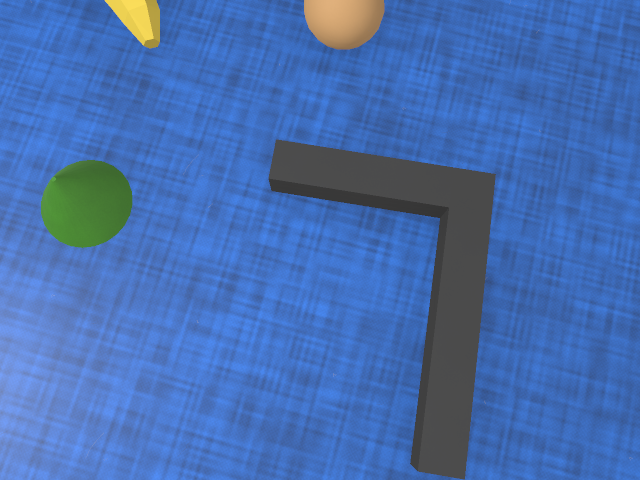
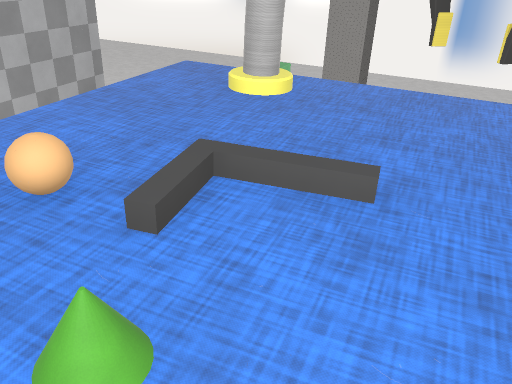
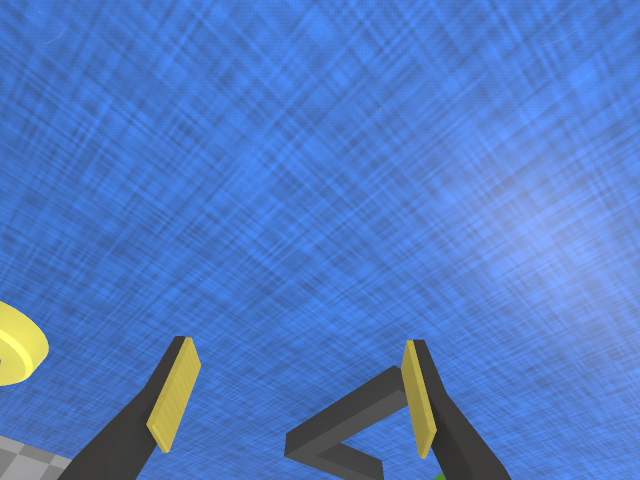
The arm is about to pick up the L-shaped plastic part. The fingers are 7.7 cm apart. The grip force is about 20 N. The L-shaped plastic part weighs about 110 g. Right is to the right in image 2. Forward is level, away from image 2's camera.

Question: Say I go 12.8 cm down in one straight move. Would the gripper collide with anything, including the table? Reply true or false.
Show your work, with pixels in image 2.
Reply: Path of the gripper's tip: [469, 53] to [437, 179]
Height above the table: 8.9 cm to -3.9 cm
After 8.9 cm, a finger hits the table at [483, 158].
Answer: true
